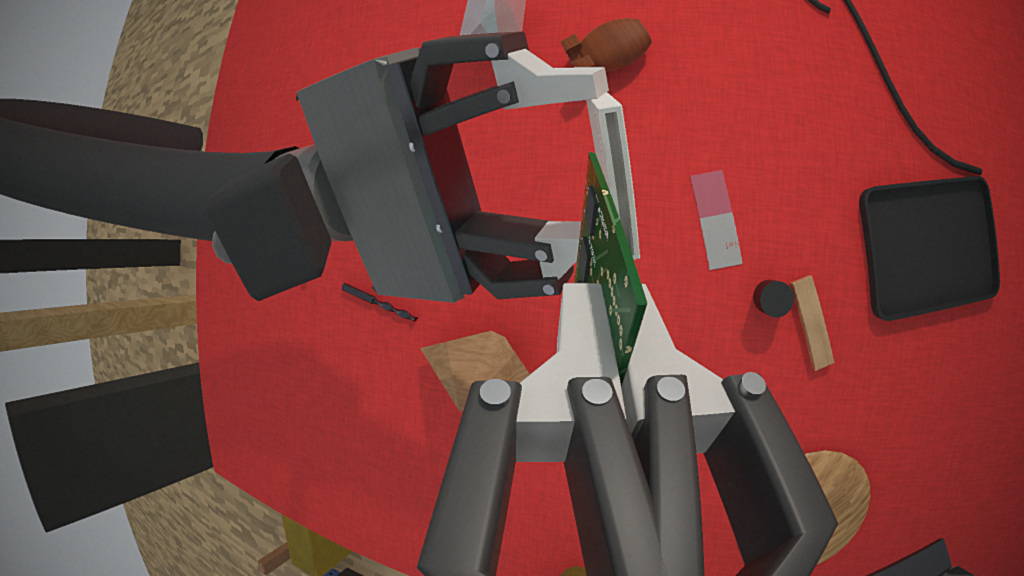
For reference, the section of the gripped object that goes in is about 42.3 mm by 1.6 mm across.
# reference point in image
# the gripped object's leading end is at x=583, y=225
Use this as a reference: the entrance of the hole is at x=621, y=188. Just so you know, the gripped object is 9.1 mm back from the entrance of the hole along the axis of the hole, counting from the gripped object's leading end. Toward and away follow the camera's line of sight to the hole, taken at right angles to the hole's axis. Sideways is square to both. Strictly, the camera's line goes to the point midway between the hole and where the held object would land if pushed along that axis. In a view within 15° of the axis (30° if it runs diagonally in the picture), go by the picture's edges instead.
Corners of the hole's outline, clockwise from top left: x=604, y=113, x=616, y=111, x=634, y=255, x=624, y=256
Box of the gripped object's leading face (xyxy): [573, 152, 594, 284]
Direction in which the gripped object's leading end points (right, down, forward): [0.01, -0.67, 0.75]
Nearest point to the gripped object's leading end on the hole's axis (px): x=627, y=200
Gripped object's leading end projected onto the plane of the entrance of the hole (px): x=580, y=211
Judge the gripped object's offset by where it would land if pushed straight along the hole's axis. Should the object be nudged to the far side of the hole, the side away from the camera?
No
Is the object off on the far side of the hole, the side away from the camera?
Yes
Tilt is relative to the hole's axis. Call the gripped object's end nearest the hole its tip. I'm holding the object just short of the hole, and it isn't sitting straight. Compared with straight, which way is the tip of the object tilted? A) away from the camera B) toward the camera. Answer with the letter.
B
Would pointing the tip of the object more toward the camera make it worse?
Yes
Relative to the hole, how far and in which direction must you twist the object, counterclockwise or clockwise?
Twist it 13° counterclockwise.
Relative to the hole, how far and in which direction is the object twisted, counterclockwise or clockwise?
It's twisted 13° clockwise.
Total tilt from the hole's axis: 9 deg
